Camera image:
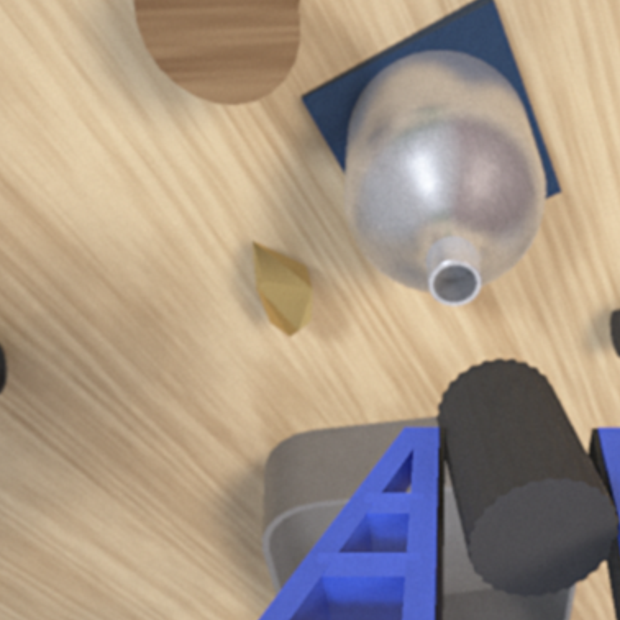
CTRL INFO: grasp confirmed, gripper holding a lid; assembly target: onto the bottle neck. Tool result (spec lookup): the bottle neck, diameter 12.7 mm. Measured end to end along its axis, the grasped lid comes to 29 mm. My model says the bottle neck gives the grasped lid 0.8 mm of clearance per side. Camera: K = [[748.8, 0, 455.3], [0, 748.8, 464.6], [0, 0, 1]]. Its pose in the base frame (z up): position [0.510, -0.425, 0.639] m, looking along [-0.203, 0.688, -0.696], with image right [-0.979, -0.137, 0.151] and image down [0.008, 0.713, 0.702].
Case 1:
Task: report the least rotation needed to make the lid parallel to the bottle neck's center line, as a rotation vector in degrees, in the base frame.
[-13, 3, 1]
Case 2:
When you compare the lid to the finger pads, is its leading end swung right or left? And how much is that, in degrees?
left, 8°
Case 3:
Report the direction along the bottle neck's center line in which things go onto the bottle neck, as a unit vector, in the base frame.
[-0.08, -0.05, -1.00]
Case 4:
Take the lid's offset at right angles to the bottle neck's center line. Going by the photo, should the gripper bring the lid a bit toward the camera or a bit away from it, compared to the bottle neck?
A bit away from the camera, 23.7 mm.
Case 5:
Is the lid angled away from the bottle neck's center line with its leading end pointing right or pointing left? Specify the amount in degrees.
left, 6°
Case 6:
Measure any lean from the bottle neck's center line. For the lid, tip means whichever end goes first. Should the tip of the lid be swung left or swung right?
It should be swung right.
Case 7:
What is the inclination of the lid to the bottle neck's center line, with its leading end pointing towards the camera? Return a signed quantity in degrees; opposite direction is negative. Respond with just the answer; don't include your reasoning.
-11
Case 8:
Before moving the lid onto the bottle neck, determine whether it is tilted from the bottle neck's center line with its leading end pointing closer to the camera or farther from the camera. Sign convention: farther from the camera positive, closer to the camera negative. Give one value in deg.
11
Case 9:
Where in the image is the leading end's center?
(496, 412)
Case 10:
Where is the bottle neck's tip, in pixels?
(455, 284)
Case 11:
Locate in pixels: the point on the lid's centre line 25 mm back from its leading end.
(535, 517)
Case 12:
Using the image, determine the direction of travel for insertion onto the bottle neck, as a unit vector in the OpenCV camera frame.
[-0.07, -0.73, 0.68]
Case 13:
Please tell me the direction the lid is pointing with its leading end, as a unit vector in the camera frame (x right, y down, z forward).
[-0.15, -0.57, 0.81]
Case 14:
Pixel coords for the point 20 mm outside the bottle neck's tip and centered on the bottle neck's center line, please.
(461, 336)
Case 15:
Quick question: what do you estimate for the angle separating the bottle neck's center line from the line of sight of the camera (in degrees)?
34°
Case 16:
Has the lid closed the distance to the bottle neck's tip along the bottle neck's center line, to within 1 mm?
no
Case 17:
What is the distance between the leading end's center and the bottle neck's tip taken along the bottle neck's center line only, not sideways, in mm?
70.1 mm
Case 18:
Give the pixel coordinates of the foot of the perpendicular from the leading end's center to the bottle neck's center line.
(482, 514)
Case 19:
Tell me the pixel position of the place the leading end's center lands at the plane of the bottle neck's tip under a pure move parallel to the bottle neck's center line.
(462, 186)
